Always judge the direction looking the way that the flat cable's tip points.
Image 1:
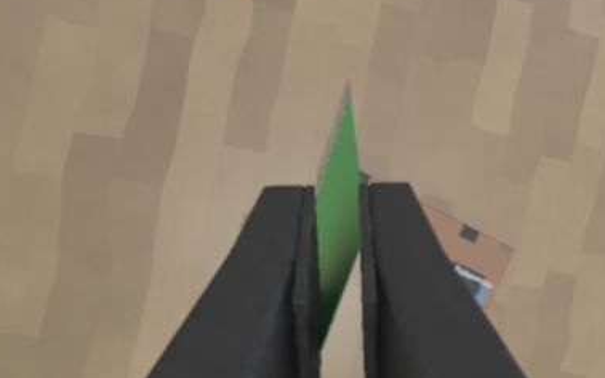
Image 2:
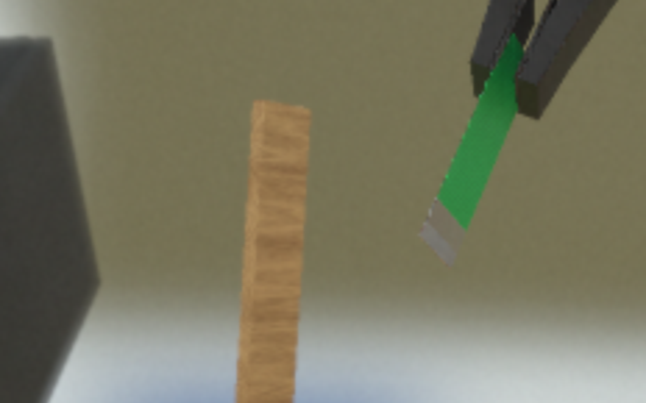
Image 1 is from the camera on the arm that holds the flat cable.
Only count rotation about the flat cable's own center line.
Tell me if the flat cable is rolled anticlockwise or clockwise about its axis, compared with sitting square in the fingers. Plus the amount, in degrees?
20° clockwise
